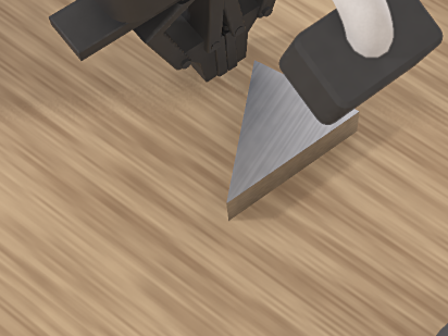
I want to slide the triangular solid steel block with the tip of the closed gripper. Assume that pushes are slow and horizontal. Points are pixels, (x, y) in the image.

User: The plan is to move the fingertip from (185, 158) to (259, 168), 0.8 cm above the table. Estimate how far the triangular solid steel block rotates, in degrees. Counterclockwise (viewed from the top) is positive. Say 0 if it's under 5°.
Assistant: 44
